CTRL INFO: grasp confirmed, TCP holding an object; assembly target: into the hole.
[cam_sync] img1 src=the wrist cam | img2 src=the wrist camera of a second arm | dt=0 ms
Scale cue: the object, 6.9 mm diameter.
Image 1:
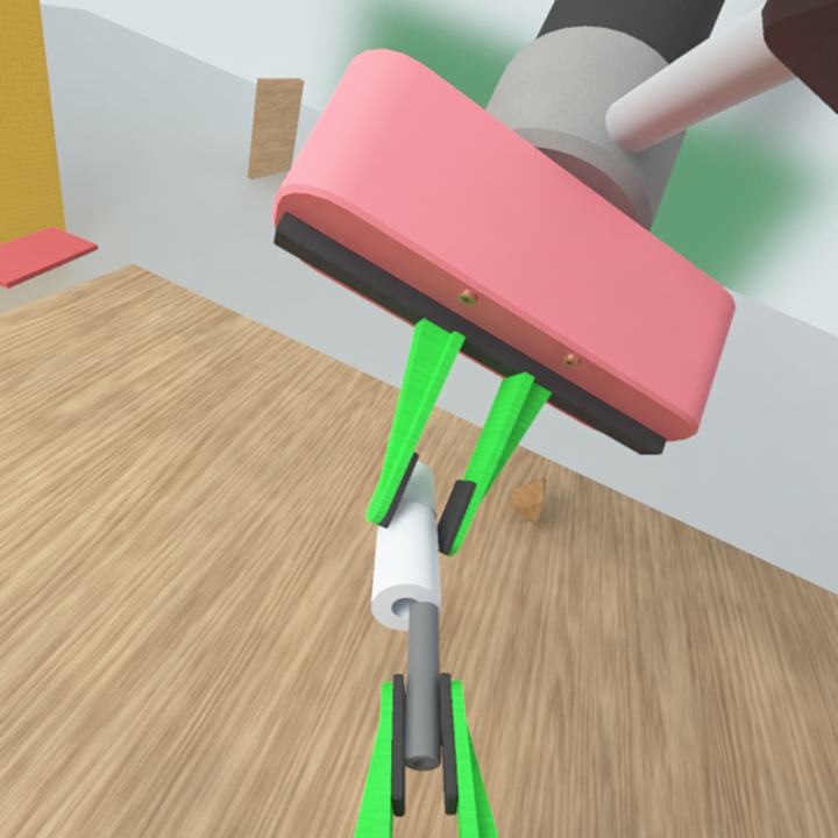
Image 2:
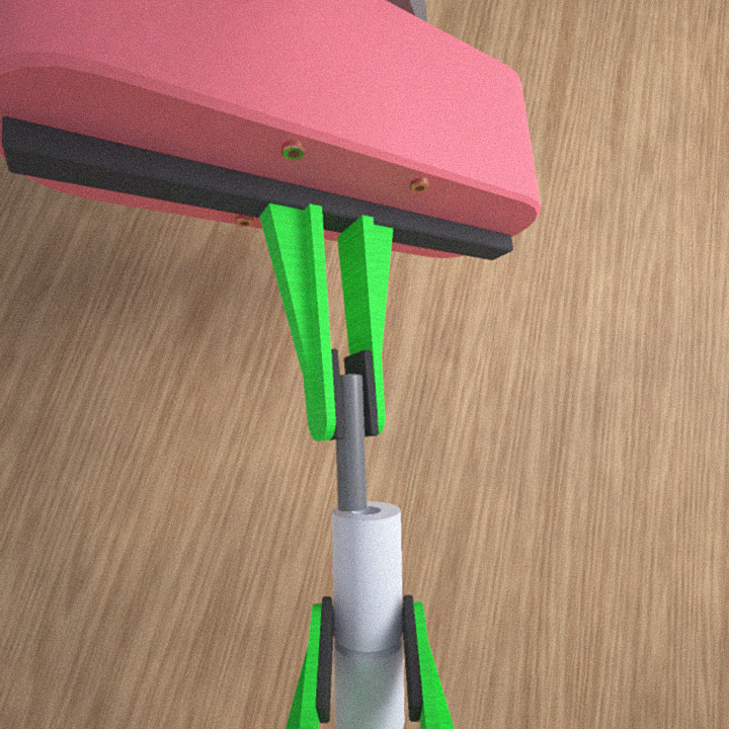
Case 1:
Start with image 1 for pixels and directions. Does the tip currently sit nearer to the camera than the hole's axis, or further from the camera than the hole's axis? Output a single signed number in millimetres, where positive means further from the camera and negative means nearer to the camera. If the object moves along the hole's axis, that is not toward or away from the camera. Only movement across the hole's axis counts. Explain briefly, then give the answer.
Image 1: tip at [424, 610], hole at [406, 608]
Image 2: tip at [352, 508], hole at [366, 510]
Let g be the gap along the axis, d the offset away from image 1's camera, and s the offset to the right in image 1
s ≈ 4.0 mm
In image 1 it looks 0.5 mm out along the axis: 0.78 g + 0.63 d - 0.01 s = 0.5
In image 2 it looks 0.4 mm out along the axis: 0.96 g + 0.23 d - 0.14 s = 0.4
Solving: g = 1.1 mm, d = -0.5 mm
=> -0.5
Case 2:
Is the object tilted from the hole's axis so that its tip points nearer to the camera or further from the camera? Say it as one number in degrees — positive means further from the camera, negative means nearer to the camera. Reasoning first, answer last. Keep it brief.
If it were straight, the object would be seen about 51° from end-on
It's seen about 57° from end-on
Its rear end leans 57 - 51 = 6° further from the camera, so its tip points nearer to the camera
=> -6
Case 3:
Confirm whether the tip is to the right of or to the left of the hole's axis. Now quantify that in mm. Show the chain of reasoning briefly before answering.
Tip at [424, 610], hole at [406, 608]
Gap along the axis ≈ 1.1 mm
Pushed straight in, it lands at [423, 606]
Its miss has a component of 17.4 px to the right
Scale that way ≈ 4.3 px/mm
Offset = 17.4 / 4.3 = 4.0 mm
=> right, 4.0 mm
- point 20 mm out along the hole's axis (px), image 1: [405, 691]
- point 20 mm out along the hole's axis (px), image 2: [365, 426]
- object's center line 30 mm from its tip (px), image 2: [348, 380]
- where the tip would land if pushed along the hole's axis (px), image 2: [352, 513]
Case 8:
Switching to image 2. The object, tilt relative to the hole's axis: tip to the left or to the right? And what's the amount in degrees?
right, 1 deg
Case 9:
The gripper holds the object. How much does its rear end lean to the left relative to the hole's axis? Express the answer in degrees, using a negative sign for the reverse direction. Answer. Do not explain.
1
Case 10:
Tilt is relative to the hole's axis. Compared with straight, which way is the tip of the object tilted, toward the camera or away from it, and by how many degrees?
Toward the camera, 5°
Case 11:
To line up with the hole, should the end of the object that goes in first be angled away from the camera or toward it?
away
